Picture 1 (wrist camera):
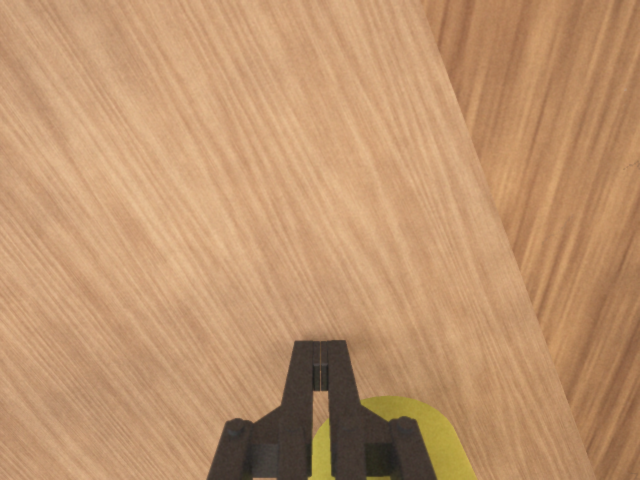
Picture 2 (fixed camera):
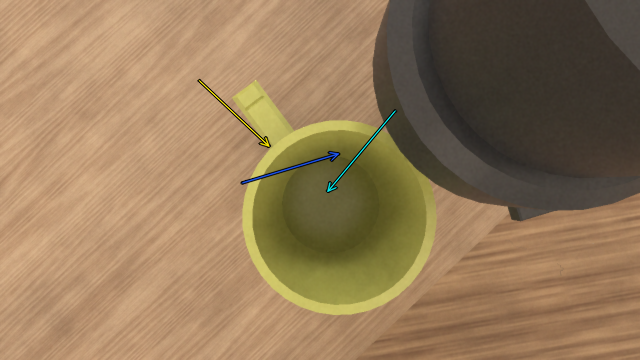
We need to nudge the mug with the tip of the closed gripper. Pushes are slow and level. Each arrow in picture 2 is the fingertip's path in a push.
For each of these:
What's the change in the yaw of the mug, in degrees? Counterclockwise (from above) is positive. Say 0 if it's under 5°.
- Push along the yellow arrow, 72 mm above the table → 0
